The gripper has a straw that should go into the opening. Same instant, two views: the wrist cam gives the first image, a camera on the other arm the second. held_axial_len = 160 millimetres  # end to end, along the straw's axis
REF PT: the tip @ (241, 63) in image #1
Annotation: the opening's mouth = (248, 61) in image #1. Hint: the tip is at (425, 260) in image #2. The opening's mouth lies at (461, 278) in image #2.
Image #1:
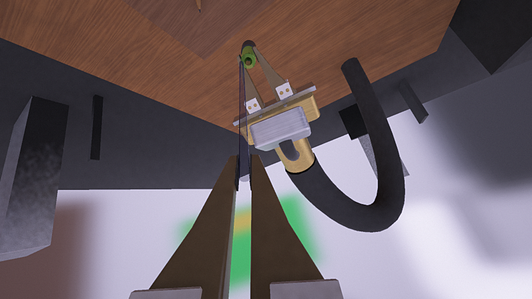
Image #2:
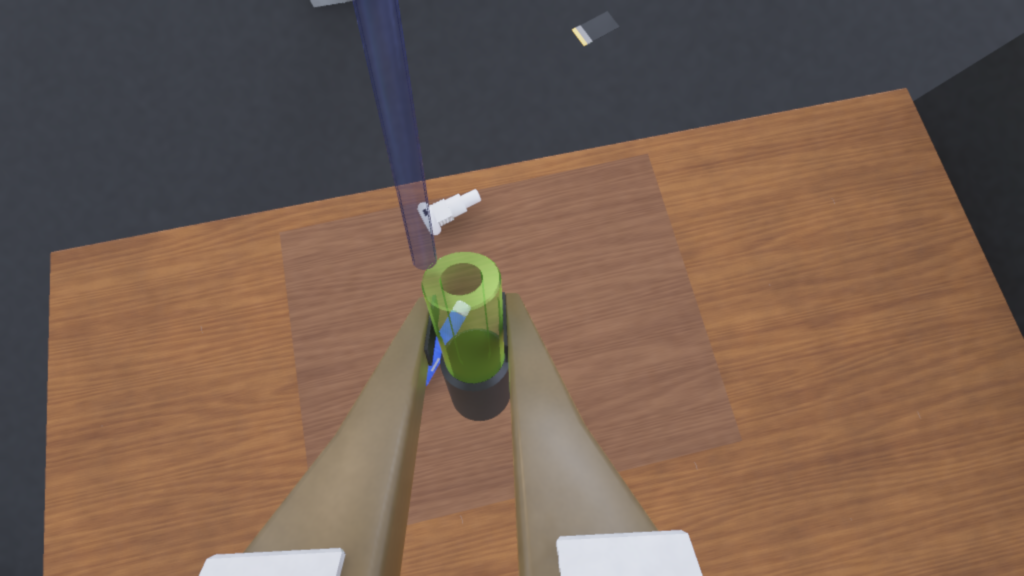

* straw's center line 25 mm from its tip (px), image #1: (241, 71)
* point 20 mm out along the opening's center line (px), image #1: (247, 67)
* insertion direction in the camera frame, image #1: [-0.04, -0.67, 0.74]
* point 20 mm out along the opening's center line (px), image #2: (446, 193)
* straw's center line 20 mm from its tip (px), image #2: (407, 169)
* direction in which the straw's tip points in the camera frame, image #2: [-0.05, 0.64, 0.77]
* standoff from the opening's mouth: 3.0 mm
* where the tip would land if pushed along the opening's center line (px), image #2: (427, 271)
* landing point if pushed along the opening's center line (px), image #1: (241, 62)

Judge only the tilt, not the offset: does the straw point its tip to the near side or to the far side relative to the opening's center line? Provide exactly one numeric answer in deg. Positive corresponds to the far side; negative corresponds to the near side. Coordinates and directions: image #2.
+1

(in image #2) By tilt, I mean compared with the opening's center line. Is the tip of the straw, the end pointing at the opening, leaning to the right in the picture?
No

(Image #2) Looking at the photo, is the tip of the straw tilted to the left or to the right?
To the left.

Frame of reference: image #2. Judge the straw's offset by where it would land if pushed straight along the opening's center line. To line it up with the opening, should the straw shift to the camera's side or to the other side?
the camera's side

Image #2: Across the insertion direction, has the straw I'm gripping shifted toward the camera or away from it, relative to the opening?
It has shifted away from the camera.

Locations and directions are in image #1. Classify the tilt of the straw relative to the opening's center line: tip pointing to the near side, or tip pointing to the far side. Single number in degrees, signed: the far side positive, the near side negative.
+2

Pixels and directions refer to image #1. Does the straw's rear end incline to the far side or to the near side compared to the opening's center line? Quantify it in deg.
near side, 2°
